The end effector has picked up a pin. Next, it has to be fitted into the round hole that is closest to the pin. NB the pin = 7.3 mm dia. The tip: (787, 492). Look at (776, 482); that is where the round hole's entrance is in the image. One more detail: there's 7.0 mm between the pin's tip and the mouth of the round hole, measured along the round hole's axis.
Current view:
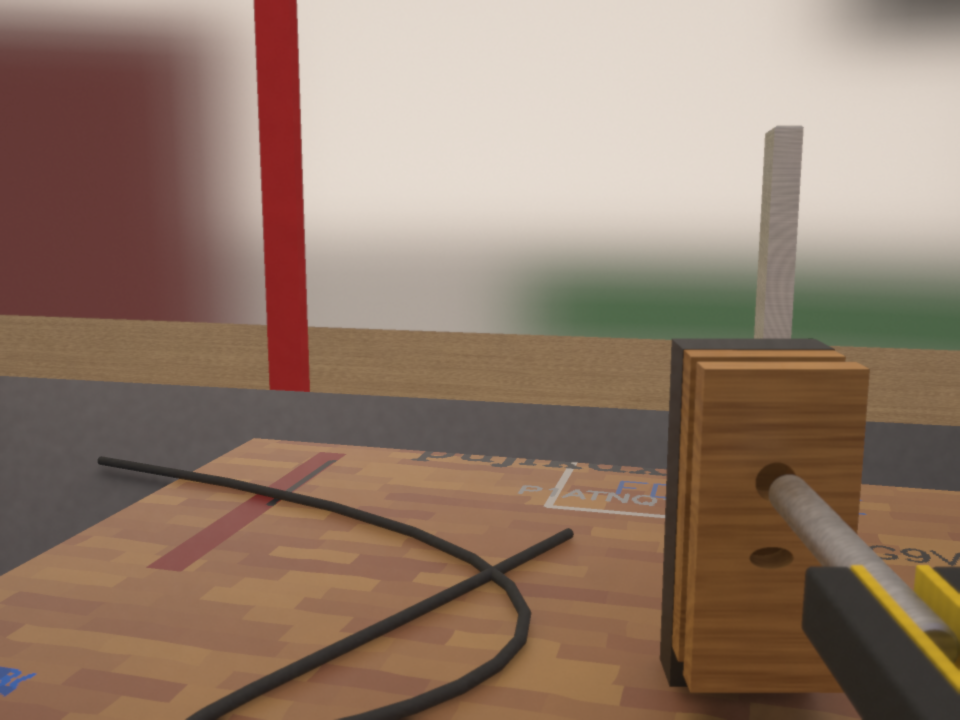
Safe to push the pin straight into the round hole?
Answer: Yes. It's lined up and straight, so slide it straight in.
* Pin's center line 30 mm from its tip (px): (843, 554)
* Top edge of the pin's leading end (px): (788, 476)
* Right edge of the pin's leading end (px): (804, 492)
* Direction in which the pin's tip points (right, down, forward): [0.01, -0.19, 0.98]
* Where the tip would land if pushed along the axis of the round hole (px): (776, 481)
